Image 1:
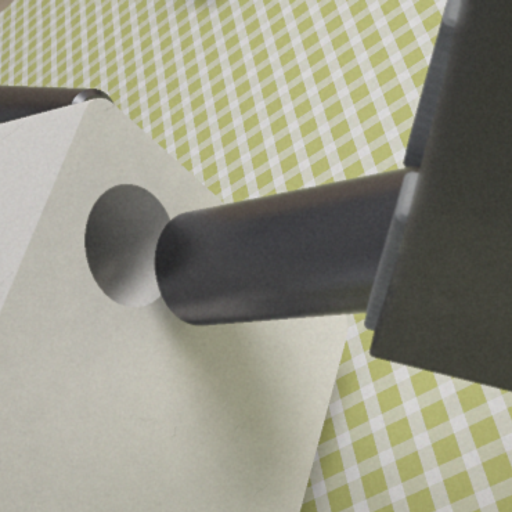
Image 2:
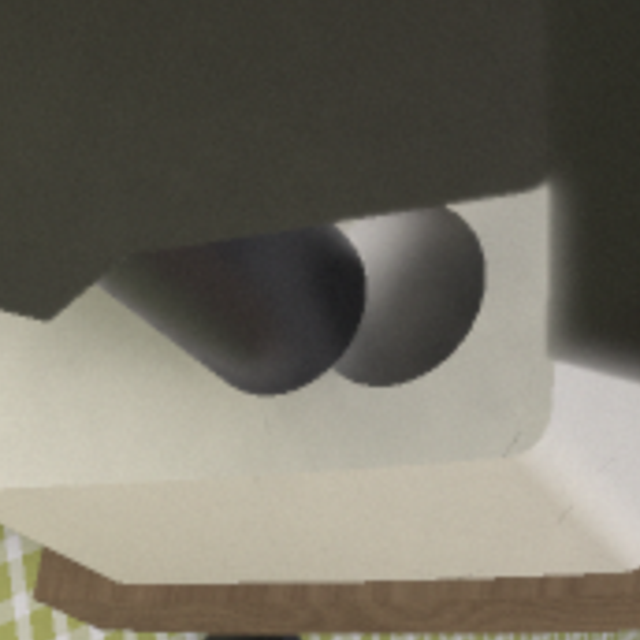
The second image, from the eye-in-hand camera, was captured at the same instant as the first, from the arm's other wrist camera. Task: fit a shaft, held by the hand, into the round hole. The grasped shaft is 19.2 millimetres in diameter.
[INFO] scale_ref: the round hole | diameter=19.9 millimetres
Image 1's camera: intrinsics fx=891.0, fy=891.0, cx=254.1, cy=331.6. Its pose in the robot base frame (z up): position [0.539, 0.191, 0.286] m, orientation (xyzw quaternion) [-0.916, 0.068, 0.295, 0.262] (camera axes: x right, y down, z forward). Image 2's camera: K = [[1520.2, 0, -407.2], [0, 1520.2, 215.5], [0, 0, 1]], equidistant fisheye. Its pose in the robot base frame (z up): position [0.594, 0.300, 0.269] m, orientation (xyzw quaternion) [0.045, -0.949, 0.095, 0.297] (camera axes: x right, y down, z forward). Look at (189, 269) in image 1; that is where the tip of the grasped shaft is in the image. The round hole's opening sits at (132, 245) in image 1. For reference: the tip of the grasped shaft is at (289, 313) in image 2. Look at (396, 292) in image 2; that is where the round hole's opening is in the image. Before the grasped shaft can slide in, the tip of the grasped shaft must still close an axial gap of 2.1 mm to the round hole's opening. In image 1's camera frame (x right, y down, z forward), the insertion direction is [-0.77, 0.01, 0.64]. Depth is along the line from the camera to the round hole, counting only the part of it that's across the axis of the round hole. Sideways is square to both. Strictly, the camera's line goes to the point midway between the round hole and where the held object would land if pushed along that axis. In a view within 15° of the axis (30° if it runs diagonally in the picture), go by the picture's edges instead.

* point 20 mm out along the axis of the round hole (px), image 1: (226, 236)
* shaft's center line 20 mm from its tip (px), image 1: (279, 257)
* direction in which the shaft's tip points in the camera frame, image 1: [-0.74, 0.05, 0.67]
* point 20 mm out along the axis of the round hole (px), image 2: (303, 202)
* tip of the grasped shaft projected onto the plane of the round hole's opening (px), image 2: (299, 321)
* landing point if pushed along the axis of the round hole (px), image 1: (180, 270)

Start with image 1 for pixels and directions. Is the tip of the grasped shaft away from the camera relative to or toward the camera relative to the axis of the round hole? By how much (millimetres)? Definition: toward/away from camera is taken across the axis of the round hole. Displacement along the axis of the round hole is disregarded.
10 mm away

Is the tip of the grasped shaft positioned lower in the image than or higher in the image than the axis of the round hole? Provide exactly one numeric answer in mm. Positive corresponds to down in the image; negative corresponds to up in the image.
5

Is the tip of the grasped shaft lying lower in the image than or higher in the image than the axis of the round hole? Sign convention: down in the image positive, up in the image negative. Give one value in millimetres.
5

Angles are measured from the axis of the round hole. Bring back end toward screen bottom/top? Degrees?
Toward screen bottom, 3°

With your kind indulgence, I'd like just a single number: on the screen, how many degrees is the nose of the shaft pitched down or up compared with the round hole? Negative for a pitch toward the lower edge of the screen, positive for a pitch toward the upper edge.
-3°

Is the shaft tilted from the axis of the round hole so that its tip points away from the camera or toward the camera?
away

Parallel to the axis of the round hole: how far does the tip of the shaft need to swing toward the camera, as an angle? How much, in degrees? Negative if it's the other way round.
2
